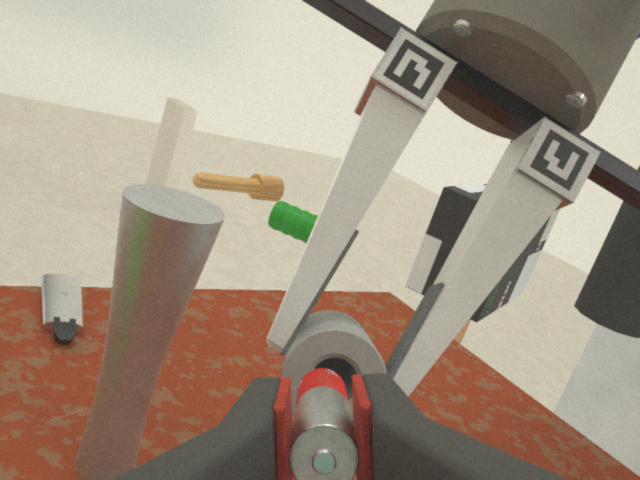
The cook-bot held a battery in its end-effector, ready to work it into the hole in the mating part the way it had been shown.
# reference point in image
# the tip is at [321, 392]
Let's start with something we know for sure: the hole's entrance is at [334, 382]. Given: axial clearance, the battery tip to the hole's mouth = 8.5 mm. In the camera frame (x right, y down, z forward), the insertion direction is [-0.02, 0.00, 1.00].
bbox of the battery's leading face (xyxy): [298, 368, 344, 415]
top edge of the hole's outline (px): [334, 358]
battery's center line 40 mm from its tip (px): [323, 451]
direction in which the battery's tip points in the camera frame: [0.00, 0.00, 1.00]
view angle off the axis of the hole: 12°
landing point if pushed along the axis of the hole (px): [320, 383]
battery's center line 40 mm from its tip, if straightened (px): [327, 451]
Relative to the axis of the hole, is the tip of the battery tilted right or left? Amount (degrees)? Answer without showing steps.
right, 1°
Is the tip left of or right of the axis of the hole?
left
